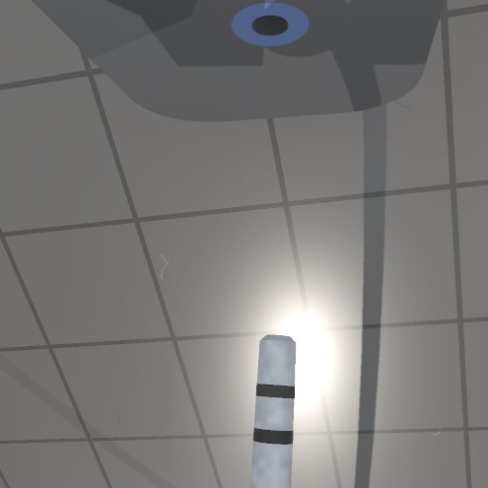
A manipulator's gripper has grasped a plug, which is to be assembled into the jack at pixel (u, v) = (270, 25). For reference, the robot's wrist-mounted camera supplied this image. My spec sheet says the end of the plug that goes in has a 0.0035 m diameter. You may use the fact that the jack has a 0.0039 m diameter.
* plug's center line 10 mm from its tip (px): (272, 459)
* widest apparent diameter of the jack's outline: 37 px
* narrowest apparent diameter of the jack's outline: 21 px
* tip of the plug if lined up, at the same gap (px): (274, 339)
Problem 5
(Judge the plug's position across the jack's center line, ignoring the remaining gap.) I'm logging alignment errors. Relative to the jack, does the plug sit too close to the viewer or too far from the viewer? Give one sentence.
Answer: It sits too far from the viewer.
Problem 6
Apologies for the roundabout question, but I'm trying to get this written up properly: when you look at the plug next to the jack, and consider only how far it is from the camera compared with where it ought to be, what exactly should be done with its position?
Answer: Move it closer to the camera
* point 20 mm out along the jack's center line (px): (272, 215)
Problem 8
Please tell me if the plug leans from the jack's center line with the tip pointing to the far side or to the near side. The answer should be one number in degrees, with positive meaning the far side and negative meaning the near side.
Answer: +7
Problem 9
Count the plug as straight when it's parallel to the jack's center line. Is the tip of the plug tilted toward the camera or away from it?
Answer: away
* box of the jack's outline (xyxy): [251, 14, 288, 35]
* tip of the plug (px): (278, 336)
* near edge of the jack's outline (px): (269, 14)
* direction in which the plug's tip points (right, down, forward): [0.06, -0.89, 0.45]
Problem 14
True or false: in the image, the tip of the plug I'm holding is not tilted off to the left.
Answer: True
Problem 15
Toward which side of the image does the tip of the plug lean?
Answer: Right
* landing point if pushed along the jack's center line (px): (273, 57)
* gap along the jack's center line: 0.0304 m
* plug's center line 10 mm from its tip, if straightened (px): (280, 456)
